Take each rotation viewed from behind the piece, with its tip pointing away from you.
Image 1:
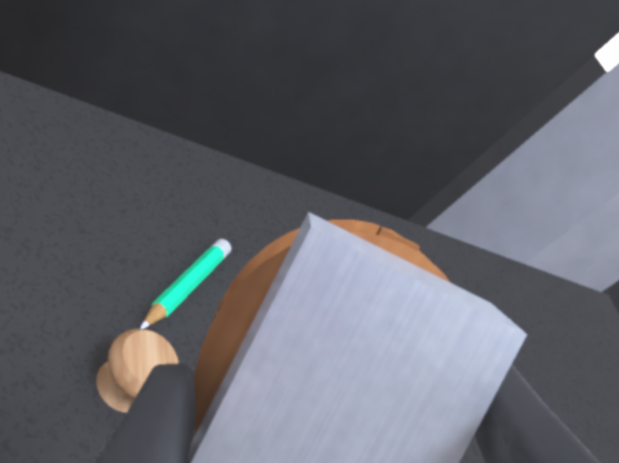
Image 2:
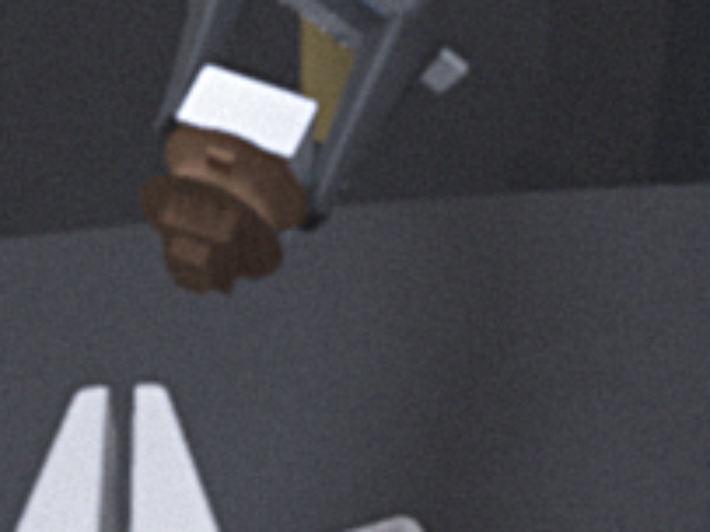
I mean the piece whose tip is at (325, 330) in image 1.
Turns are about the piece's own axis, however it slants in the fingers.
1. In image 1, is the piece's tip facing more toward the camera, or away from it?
away
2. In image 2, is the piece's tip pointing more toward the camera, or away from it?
toward
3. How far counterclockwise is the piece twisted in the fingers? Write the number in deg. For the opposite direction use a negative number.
-28.3
